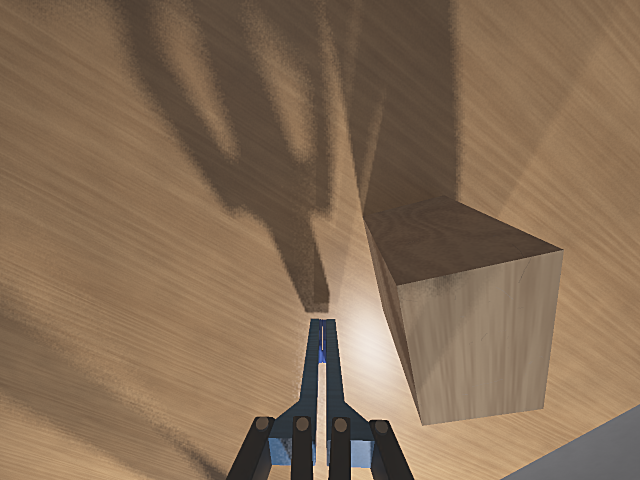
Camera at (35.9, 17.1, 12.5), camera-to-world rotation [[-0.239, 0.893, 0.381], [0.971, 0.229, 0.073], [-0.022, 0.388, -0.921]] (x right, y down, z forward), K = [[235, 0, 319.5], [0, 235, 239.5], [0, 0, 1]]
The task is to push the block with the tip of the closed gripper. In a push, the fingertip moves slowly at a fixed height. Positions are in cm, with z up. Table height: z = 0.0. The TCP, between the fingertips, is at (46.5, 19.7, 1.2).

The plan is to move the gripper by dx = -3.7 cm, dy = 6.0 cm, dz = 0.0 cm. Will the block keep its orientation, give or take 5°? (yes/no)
no

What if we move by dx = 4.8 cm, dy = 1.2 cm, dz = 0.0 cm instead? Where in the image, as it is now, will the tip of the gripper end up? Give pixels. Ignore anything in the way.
(322, 383)

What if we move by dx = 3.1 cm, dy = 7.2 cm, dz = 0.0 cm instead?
(412, 384)
